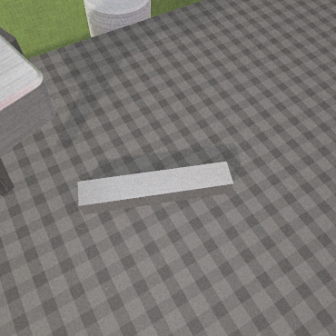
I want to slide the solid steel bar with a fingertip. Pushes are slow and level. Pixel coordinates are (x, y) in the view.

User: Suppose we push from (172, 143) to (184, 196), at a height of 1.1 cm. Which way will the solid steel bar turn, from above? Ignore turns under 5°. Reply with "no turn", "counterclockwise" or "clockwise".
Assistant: clockwise
